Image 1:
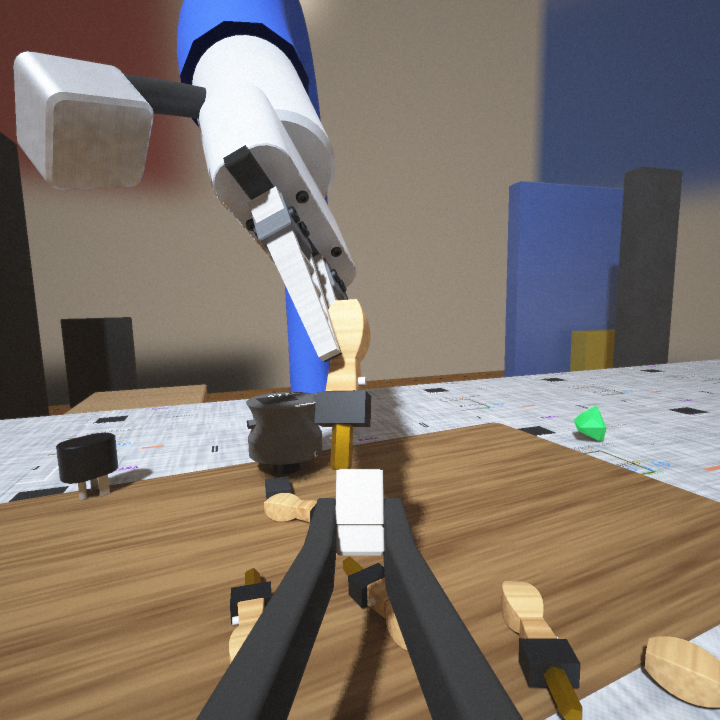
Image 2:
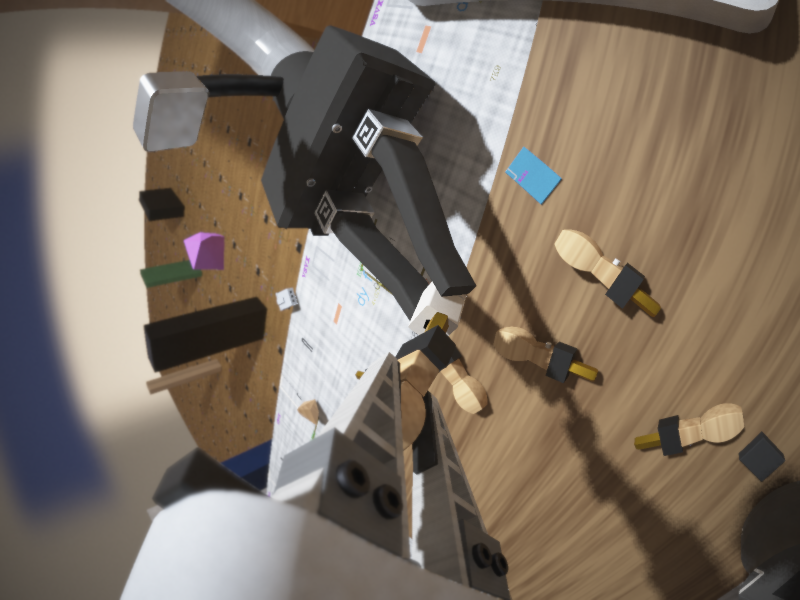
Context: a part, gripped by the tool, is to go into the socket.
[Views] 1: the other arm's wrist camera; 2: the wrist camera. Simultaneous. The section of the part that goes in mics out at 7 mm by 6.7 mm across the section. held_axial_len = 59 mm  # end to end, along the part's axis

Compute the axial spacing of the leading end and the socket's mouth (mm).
1 mm
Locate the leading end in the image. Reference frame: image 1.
(341, 470)
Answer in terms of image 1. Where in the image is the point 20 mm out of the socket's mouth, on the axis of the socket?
(359, 412)
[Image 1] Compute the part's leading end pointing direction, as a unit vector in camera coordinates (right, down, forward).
[-0.03, 0.95, -0.30]
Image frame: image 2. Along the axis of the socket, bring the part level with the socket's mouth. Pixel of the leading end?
(441, 317)
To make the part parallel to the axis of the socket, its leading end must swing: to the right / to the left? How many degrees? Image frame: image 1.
Right, 2°
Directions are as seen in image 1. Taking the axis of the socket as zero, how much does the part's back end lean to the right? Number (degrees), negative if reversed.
+2
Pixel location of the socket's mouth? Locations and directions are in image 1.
(359, 472)
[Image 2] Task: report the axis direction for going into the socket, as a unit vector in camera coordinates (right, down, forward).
[0.30, -0.57, 0.76]
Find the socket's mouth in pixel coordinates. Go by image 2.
(432, 326)
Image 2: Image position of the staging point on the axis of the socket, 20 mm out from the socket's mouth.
(418, 364)
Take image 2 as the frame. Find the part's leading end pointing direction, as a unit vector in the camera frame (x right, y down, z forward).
[0.38, -0.55, 0.75]
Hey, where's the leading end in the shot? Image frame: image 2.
(441, 318)
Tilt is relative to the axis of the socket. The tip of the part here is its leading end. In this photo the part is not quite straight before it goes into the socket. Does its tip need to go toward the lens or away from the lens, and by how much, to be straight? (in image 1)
Toward the lens, 4°
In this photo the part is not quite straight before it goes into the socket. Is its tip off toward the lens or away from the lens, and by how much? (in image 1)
Away from the lens, 4°
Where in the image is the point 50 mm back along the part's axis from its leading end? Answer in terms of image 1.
(347, 326)
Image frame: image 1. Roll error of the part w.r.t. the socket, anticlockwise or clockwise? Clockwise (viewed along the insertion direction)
Clockwise
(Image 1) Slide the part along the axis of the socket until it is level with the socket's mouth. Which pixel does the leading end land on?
(340, 472)
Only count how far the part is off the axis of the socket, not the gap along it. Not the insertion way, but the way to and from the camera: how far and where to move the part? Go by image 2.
6 mm farther from the camera
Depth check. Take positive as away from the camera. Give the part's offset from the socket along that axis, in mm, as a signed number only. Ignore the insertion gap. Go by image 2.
-6
